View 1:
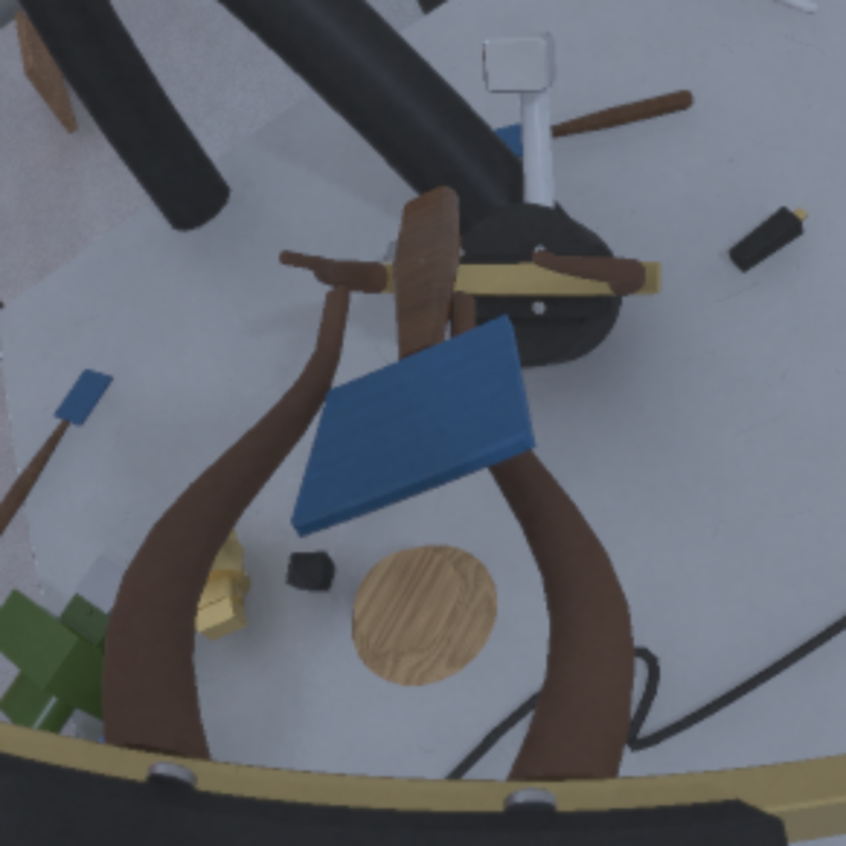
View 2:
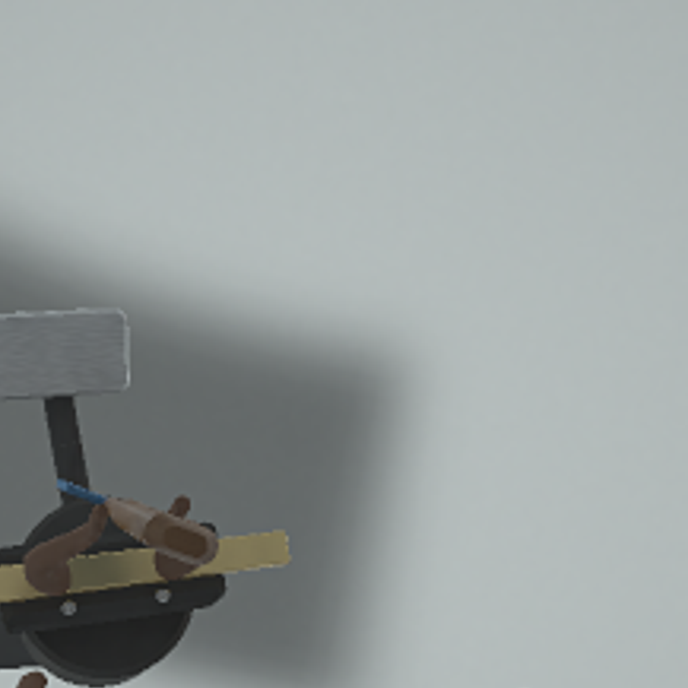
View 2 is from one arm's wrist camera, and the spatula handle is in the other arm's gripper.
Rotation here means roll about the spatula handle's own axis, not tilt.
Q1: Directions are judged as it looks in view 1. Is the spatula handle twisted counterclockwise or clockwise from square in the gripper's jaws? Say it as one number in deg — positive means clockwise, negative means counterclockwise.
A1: -27.4
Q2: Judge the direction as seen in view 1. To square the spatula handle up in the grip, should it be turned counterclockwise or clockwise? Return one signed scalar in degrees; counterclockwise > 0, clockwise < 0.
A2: -27.4
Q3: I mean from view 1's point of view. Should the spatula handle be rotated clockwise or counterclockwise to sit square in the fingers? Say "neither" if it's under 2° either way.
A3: Clockwise
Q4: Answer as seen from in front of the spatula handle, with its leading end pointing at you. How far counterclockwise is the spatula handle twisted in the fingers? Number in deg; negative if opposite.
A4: -27.4
